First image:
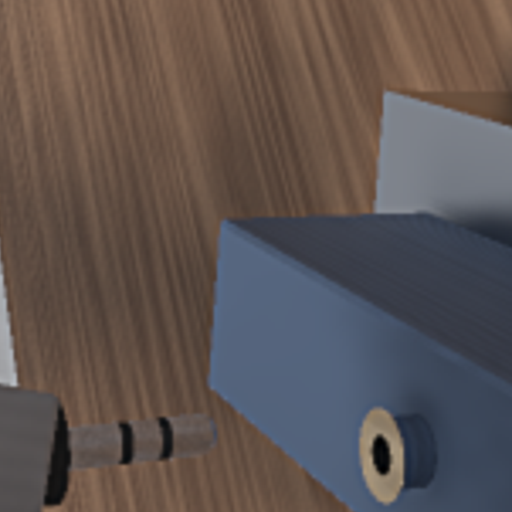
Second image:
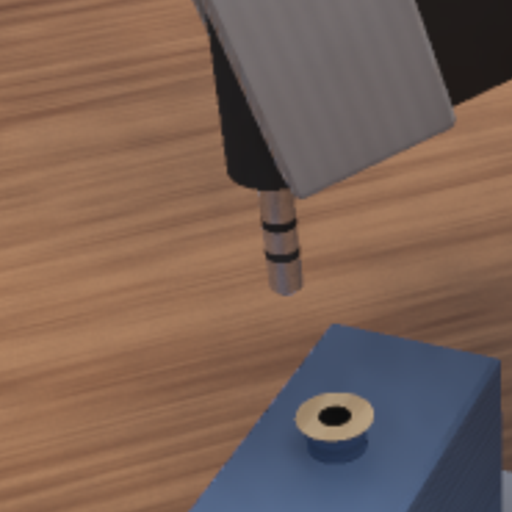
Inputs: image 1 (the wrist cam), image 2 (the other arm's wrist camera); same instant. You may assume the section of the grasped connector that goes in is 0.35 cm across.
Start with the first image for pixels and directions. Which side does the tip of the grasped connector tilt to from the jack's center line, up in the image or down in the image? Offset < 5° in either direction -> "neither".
neither
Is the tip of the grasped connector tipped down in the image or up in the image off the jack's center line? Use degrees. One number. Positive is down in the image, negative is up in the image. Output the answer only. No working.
0
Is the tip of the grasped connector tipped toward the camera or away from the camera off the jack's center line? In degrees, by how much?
0°
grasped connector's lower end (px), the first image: (211, 433)
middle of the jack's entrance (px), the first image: (381, 455)
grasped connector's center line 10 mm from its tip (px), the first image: (101, 445)
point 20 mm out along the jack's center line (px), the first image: (179, 480)
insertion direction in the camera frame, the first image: [0.87, 0.04, 0.48]
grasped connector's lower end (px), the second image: (286, 289)
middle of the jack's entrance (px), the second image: (334, 416)
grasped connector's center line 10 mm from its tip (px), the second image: (276, 203)
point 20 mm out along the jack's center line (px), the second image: (319, 260)
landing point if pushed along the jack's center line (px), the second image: (301, 418)
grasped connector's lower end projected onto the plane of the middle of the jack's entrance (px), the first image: (376, 415)
